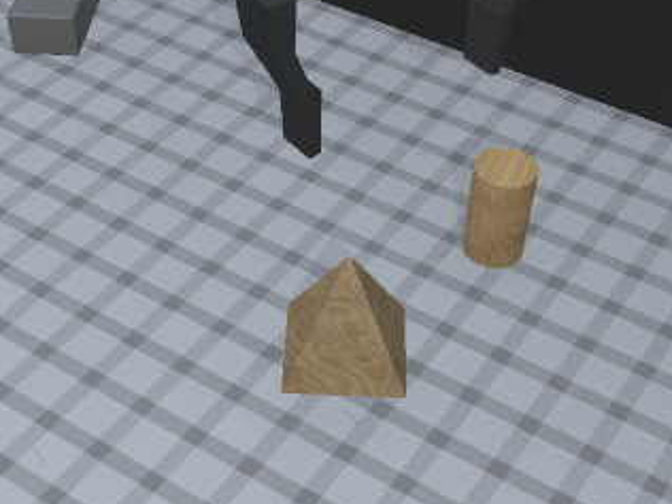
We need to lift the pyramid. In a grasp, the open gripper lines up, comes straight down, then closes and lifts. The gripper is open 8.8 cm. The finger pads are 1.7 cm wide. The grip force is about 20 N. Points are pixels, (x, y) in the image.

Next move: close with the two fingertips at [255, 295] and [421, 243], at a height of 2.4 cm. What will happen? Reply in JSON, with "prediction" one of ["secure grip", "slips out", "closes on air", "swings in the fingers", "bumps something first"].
{"prediction": "slips out"}
